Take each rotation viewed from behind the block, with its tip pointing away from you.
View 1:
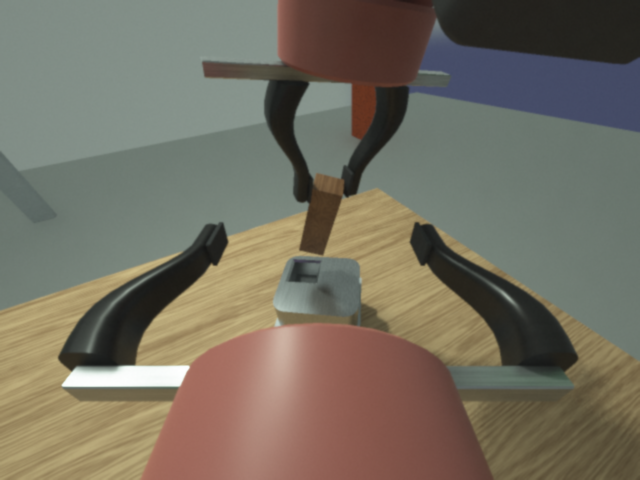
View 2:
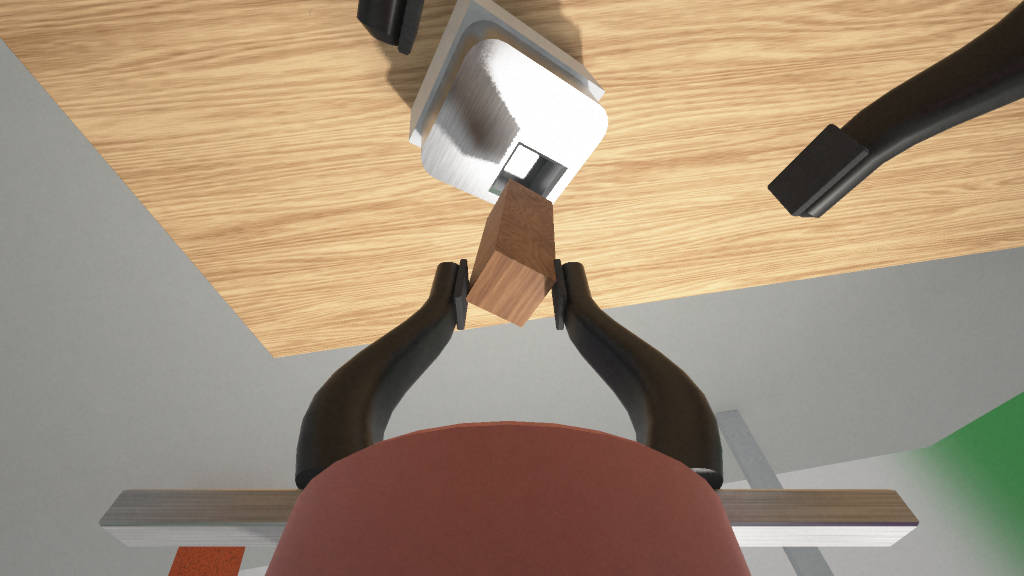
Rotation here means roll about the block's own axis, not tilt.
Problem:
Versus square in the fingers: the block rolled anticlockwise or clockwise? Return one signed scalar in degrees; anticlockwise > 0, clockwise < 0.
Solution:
-29

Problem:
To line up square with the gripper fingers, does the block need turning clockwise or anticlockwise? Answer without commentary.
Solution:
Anticlockwise
